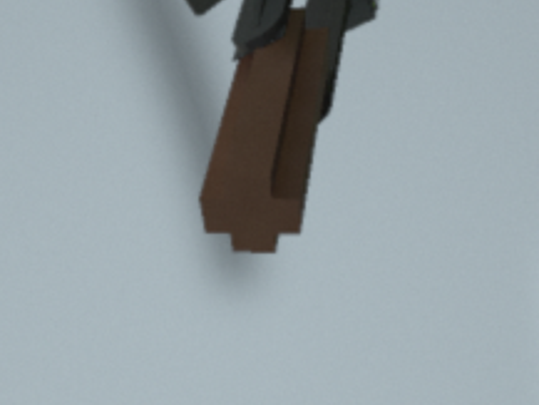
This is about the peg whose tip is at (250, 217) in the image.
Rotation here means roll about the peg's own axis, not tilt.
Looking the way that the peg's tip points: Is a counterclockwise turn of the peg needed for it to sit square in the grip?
no
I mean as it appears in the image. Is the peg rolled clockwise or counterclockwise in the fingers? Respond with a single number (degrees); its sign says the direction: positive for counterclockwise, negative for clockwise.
-24
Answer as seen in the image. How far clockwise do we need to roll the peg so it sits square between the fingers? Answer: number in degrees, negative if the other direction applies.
-24
